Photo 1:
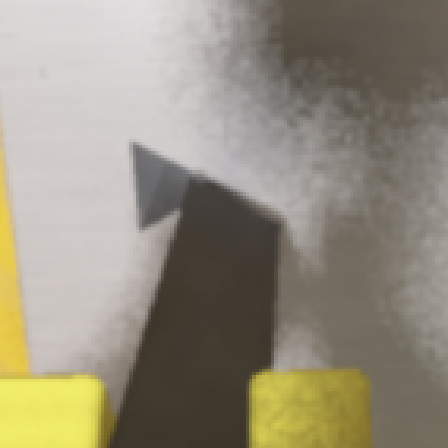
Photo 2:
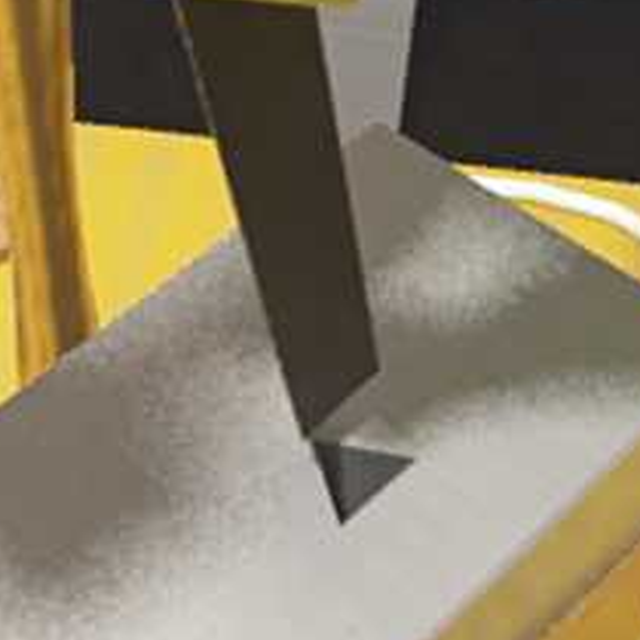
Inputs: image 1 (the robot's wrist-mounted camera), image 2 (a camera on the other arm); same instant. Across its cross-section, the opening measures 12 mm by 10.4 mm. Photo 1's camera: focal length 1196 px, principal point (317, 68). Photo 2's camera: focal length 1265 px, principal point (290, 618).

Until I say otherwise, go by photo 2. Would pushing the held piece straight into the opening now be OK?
Not yet. Swing the held piece's tail end 7° right and 3° farther from the camera, pivoting on its tip. Shift the held piece 3.5 mm right and 6.8 mm closer to the camera. Then guide it straight in.
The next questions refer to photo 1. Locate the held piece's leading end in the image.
(221, 225)
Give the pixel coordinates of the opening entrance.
(163, 186)
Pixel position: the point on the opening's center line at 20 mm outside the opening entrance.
(134, 266)
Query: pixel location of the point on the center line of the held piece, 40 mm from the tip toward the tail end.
(189, 389)
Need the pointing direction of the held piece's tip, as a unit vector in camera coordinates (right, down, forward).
[-0.01, -0.20, 0.98]
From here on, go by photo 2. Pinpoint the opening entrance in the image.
(355, 474)
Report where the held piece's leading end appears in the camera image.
(319, 388)
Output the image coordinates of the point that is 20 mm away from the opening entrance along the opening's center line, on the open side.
(353, 345)
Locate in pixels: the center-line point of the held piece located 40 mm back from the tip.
(240, 73)
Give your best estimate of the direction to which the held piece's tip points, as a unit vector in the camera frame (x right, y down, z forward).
[0.17, 0.45, 0.88]
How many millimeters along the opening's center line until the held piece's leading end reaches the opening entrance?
6.0 mm
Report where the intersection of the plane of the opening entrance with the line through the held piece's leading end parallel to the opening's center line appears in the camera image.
(321, 424)
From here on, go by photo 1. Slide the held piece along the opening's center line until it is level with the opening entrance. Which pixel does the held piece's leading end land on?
(226, 202)
